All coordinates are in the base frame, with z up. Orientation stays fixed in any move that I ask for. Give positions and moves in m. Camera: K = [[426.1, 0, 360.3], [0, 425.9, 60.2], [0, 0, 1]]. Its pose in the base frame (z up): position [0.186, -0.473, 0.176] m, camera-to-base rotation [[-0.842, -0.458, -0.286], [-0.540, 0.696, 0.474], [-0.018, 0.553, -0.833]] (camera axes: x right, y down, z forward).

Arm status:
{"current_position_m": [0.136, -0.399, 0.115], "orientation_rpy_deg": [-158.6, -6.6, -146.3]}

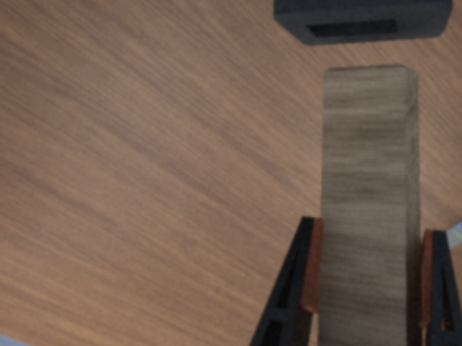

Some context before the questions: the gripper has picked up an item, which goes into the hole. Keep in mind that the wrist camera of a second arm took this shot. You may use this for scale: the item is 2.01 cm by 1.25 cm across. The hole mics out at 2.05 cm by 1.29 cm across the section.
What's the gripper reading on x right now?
0.136
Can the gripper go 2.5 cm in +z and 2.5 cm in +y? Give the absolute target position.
[0.136, -0.374, 0.140]
